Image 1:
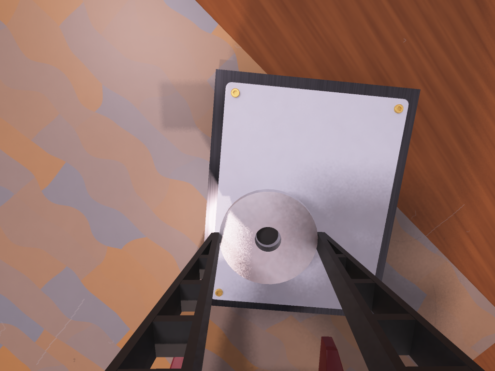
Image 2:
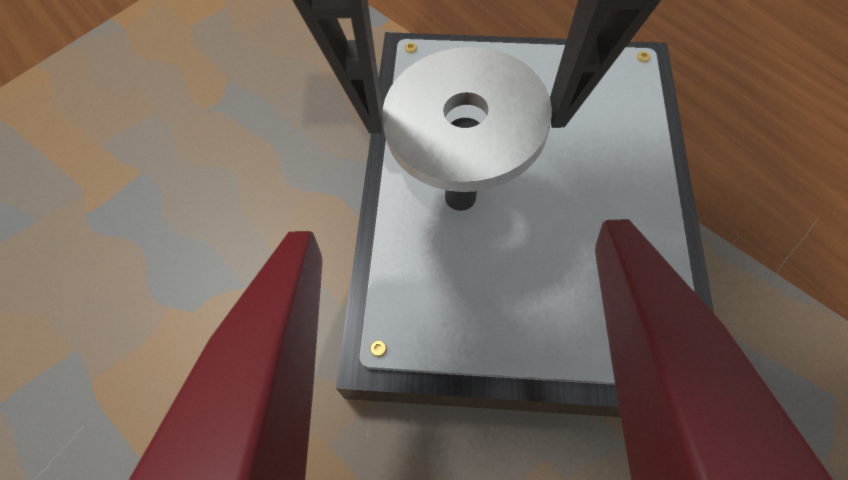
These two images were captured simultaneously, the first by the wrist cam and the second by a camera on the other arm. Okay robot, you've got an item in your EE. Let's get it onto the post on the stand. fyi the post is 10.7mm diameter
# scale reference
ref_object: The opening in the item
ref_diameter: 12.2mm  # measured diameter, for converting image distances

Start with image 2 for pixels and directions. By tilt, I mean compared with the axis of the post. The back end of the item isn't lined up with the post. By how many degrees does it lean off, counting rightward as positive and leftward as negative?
-4.0°
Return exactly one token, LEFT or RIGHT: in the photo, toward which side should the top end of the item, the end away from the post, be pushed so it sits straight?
RIGHT
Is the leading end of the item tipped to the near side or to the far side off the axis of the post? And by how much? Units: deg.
0.4° to the far side
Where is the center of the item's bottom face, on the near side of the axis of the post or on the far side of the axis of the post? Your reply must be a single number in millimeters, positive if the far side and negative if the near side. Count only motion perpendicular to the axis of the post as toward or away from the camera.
+0.9
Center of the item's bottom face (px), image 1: (267, 235)
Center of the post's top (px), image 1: (267, 234)
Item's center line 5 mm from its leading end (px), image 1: (267, 239)
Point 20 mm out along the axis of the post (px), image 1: (270, 251)
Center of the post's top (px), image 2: (465, 132)
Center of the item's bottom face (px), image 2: (466, 122)
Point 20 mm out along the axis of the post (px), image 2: (469, 82)
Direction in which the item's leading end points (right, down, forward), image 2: [0.08, 0.44, 0.89]
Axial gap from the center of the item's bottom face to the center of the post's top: 3.3 mm
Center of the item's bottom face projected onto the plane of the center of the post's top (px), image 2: (465, 129)
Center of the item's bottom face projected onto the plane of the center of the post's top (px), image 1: (267, 232)
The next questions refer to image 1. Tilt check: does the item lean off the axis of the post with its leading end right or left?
Right
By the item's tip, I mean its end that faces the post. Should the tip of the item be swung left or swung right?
It should be swung left.
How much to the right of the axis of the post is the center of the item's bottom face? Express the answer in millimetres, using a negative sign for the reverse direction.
+0.2
